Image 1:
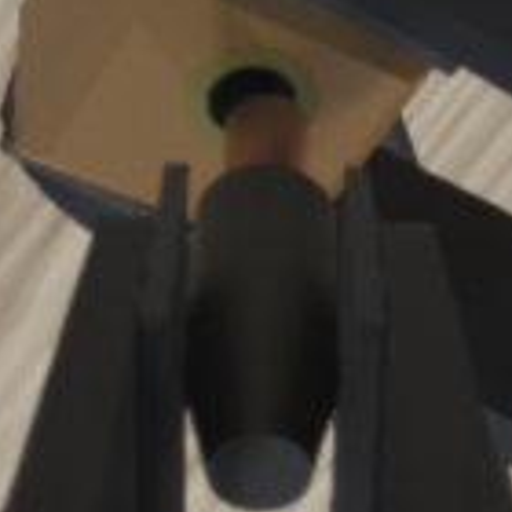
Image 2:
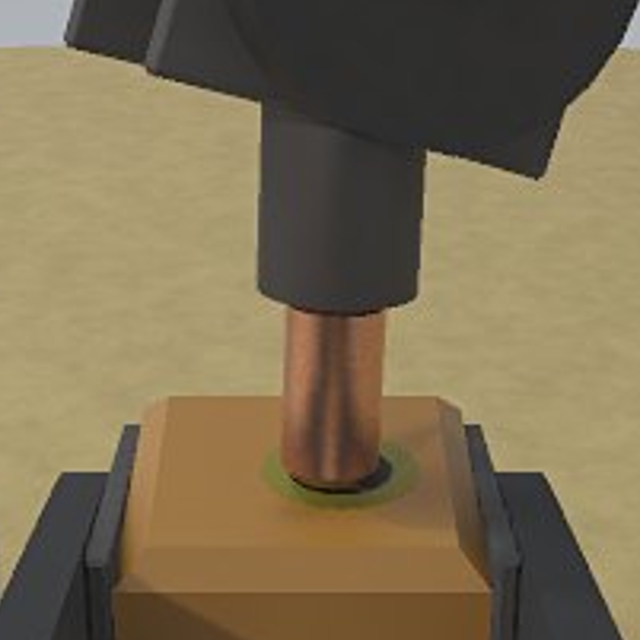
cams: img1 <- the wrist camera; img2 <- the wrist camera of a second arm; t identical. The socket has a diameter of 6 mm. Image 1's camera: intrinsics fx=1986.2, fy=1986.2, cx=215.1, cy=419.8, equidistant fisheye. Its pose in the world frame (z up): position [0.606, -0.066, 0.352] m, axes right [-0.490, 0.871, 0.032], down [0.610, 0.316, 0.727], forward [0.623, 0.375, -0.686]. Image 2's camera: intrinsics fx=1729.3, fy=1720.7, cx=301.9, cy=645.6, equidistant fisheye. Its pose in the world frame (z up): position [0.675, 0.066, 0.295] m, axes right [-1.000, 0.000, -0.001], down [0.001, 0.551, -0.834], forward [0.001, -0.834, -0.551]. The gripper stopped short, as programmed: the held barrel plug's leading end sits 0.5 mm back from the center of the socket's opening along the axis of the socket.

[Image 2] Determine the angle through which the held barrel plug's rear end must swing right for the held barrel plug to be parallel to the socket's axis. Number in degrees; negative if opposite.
-2
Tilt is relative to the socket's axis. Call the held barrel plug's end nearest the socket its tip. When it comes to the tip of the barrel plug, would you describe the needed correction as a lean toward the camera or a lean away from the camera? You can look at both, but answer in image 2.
Away
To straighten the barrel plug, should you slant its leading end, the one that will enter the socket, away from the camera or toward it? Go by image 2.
away
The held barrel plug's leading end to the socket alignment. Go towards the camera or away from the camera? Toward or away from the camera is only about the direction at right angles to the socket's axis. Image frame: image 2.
Away
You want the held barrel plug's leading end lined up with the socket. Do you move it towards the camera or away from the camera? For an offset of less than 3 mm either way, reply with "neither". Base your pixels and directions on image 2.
neither
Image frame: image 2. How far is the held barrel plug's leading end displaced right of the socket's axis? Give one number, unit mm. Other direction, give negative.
-0.7
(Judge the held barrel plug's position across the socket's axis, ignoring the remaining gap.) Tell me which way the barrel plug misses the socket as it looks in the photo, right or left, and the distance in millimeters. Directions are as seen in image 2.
Left, 0.7 millimeters
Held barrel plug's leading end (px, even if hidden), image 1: [267, 122]
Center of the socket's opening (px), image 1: [251, 101]
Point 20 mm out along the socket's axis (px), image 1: [272, 314]
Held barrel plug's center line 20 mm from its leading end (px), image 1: [262, 314]
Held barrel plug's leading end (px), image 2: [328, 475]
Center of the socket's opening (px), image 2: [340, 470]
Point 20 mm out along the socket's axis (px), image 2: [344, 136]
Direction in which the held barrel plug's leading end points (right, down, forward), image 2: [-0.04, 0.88, 0.47]
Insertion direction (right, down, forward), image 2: [0.00, 0.82, 0.57]
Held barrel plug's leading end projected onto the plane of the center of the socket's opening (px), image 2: [328, 483]
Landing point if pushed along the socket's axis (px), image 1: [266, 117]
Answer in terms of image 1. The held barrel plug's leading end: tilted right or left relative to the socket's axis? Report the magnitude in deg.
4° right
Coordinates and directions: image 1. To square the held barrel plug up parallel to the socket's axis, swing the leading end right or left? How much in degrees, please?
4° left
